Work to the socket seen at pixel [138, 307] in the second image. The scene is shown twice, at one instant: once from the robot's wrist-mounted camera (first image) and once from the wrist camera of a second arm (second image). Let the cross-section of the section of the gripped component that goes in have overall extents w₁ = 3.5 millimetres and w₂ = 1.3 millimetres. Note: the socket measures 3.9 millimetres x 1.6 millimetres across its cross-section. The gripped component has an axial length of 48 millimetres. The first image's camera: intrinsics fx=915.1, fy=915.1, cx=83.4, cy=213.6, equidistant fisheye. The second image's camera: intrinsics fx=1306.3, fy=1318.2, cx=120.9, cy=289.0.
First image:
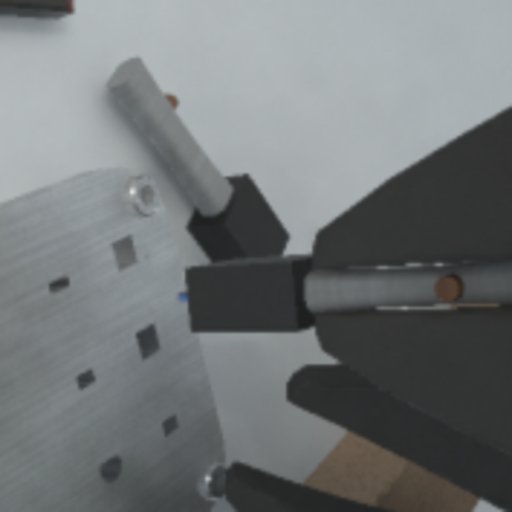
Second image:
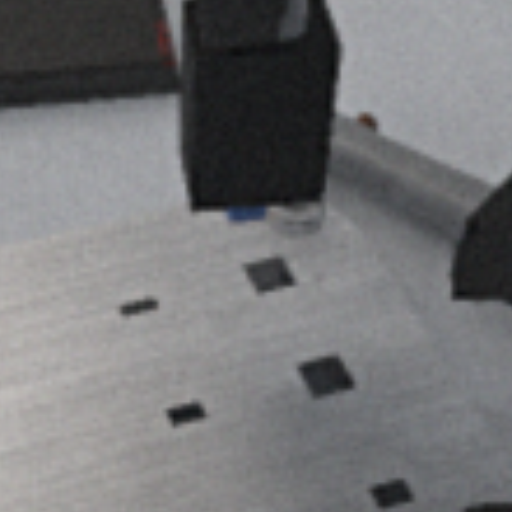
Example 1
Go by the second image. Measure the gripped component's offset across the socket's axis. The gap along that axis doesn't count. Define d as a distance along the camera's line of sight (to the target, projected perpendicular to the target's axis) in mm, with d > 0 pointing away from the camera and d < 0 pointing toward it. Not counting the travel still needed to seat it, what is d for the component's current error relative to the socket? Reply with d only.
-2

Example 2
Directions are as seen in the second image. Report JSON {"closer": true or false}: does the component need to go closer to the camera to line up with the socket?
{"closer": false}

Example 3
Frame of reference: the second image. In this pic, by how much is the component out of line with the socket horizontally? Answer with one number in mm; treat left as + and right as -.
-10 mm

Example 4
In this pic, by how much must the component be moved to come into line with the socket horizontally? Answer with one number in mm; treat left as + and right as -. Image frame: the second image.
+10 mm

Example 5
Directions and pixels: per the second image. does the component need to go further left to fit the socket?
yes
